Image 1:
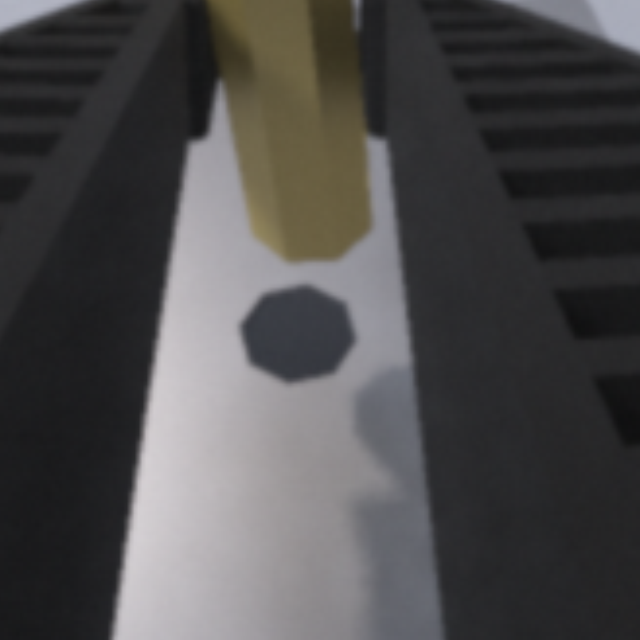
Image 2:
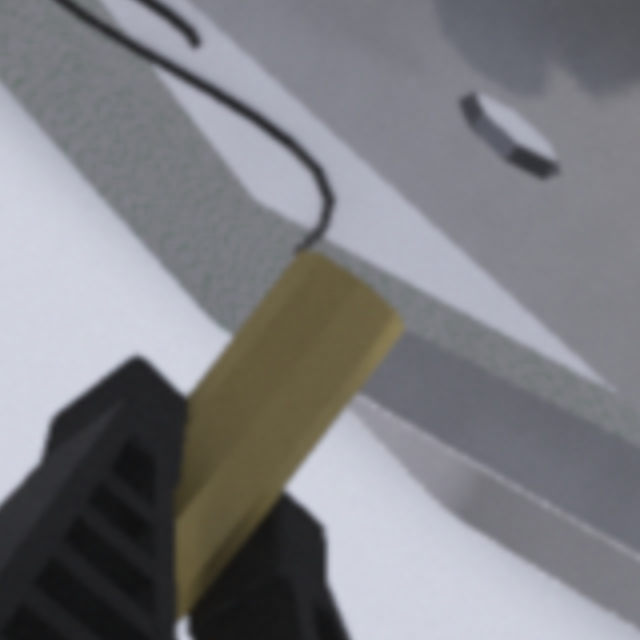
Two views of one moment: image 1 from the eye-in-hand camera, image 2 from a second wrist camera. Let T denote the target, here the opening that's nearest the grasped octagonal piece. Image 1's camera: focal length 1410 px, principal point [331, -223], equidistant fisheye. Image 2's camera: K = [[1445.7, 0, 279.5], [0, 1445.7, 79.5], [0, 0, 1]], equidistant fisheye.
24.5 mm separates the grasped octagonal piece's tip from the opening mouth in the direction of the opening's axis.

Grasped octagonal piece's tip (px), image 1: [312, 212]
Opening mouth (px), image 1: [298, 332]
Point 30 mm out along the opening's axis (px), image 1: [286, 188]
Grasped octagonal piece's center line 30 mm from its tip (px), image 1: [286, 25]
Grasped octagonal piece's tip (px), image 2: [353, 289]
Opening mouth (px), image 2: [508, 136]
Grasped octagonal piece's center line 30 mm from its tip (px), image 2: [178, 515]
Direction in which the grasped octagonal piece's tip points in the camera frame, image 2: [0.60, -0.75, 0.28]
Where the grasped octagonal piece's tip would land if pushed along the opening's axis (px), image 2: [491, 121]
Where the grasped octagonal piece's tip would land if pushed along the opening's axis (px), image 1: [318, 327]
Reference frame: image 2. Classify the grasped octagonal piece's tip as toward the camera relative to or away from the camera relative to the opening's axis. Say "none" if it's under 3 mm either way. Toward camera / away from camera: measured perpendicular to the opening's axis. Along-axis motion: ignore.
none
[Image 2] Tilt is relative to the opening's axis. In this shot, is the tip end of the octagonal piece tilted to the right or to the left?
It's tilted to the left.
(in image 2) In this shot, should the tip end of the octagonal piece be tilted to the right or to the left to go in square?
It should be tilted to the right.
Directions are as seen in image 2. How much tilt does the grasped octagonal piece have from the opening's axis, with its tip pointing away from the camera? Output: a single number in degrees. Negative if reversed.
-1
